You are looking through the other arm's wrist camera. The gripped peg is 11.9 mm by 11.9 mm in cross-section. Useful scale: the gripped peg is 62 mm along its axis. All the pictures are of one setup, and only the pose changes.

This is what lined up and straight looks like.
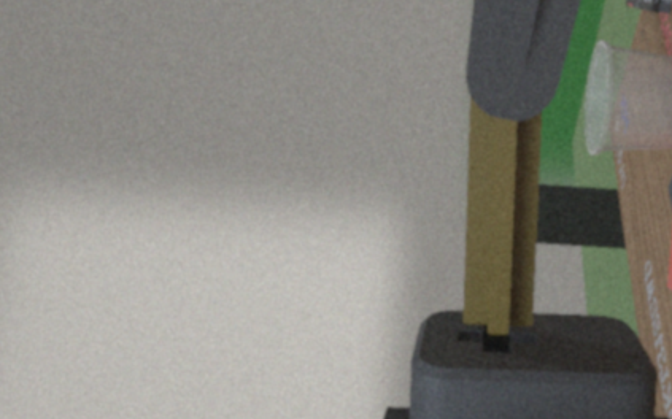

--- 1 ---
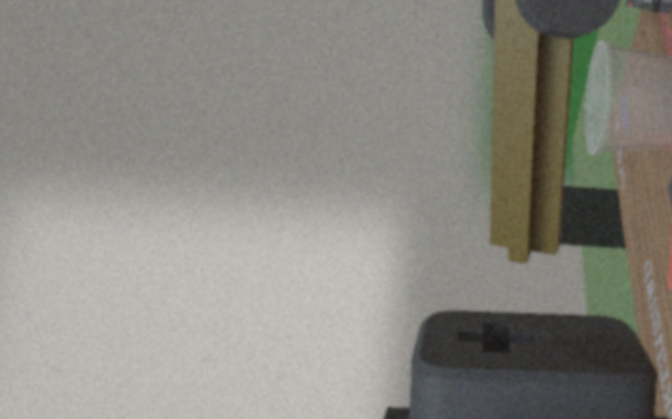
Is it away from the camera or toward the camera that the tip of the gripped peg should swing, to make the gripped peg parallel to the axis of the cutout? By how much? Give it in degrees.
16° toward
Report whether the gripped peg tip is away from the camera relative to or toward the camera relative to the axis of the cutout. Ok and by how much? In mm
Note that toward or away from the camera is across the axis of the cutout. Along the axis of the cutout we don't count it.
3.6 mm away
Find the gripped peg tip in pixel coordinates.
[524, 246]
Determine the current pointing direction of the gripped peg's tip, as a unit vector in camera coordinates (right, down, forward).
[-0.02, 0.92, 0.38]
